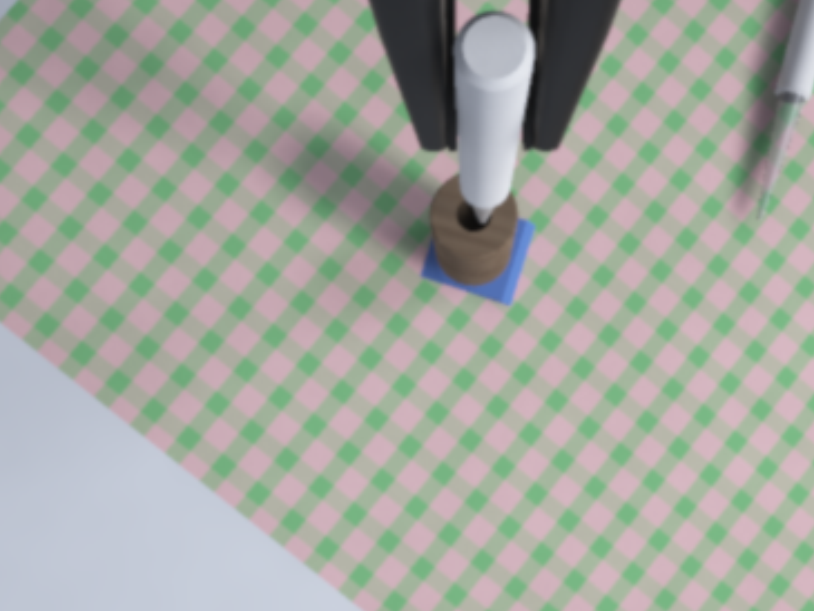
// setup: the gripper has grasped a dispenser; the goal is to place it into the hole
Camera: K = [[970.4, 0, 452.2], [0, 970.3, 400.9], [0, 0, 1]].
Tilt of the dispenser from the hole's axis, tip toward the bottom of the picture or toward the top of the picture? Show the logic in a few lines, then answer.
Tip at (482, 220)
50 mm back along its center line: (486, 162)
If it were straight, that would be at (486, 147)
The difference has a component of 14.4 px toward the bottom of the picture
At about 6.02 px/mm, that's 14.4 / 6.02 = 2.4 mm
Its back end leans asin(2.4 / 50) = 3° that way, so its tip points toward the top of the picture
Final answer: up
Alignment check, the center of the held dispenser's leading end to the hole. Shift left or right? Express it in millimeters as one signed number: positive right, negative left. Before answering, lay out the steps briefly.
Tip at (482, 220), hole at (473, 214)
Gap along the axis ≈ 5.0 mm
Pushed straight in, it lands at (482, 225)
Its miss has a component of 8.5 px right
Scale that way ≈ 4.54 px/mm
Offset = 8.5 / 4.54 = 1.9 mm
Final answer: -1.9
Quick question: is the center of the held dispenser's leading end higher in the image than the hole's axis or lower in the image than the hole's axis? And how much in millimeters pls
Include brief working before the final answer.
Tip at (482, 220), hole at (473, 214)
Gap along the axis ≈ 5.0 mm
Pushed straight in, it lands at (482, 225)
Its miss has a component of 11.0 px toward the bottom of the picture
Scale that way ≈ 4.49 px/mm
Offset = 11.0 / 4.49 = 2.4 mm
Final answer: 2.4 mm lower
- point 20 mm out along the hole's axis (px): (474, 190)
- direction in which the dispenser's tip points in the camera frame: [0.02, 0.00, 1.00]
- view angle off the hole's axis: 14°
